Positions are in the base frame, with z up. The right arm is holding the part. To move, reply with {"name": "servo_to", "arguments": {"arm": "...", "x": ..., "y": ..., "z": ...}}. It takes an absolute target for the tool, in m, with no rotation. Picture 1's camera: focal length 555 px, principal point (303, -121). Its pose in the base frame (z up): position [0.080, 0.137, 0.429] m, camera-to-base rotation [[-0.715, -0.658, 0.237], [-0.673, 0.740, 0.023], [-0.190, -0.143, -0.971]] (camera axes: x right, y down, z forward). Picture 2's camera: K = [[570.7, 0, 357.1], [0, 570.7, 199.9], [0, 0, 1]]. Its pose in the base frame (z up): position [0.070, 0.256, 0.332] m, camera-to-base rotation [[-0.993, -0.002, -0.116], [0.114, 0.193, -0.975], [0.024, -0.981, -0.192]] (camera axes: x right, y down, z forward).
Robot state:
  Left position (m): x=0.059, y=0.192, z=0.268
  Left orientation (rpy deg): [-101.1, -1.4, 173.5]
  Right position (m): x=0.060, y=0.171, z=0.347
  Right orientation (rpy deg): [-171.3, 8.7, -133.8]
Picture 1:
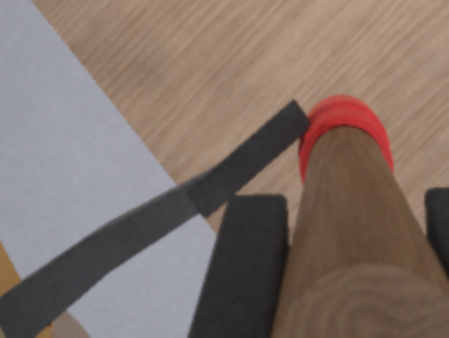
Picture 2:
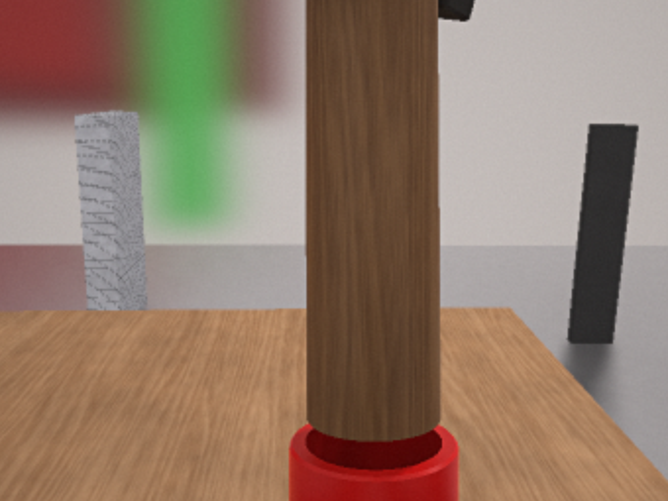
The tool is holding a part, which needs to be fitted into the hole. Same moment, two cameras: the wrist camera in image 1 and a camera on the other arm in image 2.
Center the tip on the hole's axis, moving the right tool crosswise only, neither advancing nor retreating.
{"name": "servo_to", "arguments": {"arm": "right", "x": 0.060, "y": 0.171, "z": 0.347}}
